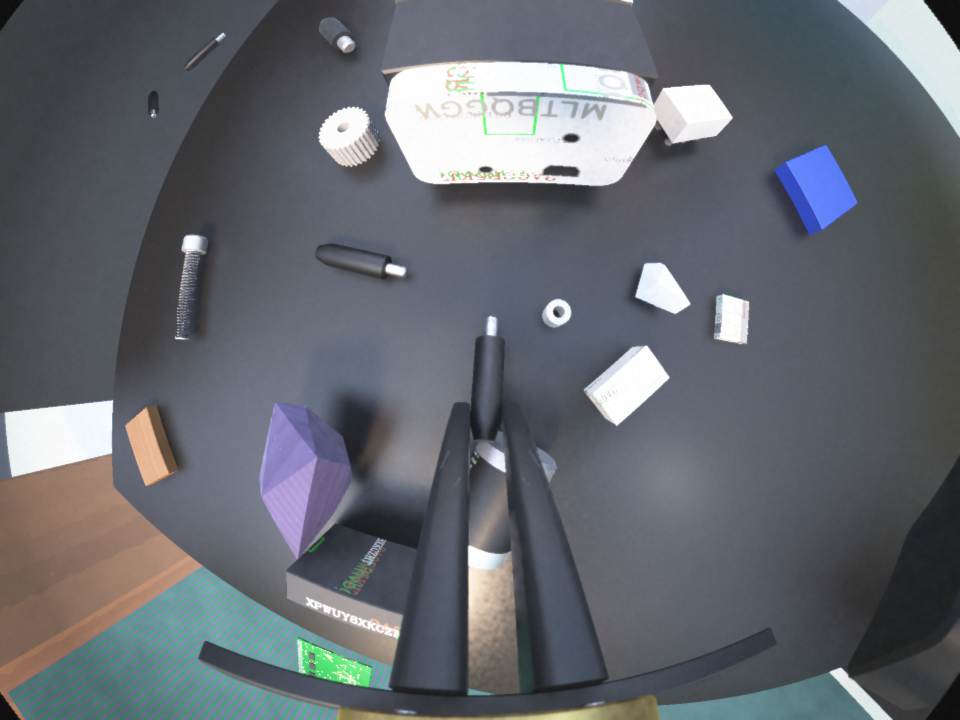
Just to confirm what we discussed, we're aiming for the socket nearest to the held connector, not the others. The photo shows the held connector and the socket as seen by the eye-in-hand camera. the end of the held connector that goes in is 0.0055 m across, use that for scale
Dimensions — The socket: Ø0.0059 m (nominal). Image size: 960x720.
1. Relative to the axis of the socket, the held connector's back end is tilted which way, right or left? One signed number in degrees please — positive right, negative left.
-2
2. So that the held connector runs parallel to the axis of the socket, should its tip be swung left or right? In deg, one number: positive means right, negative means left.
-2
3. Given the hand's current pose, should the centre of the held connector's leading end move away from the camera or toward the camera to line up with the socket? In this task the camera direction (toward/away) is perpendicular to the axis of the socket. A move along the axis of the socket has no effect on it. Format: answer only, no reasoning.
Toward
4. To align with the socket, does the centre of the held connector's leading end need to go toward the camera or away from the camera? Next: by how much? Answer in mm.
Toward, 4.7 mm
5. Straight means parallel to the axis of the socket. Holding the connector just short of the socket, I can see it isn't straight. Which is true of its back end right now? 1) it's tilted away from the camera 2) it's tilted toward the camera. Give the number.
2
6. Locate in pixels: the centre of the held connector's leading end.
[491, 317]
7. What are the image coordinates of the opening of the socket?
[485, 169]
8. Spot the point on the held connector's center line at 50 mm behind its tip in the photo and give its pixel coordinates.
[484, 434]
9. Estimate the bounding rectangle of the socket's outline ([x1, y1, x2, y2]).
[479, 166, 492, 172]
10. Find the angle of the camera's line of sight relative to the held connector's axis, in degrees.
63°
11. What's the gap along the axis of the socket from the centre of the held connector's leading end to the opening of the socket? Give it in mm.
69.2 mm
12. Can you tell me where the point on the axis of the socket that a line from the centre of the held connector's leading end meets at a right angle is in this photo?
[484, 316]
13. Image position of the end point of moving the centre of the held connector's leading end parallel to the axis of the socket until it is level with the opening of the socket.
[491, 174]
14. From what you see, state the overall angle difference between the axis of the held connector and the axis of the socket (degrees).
21°
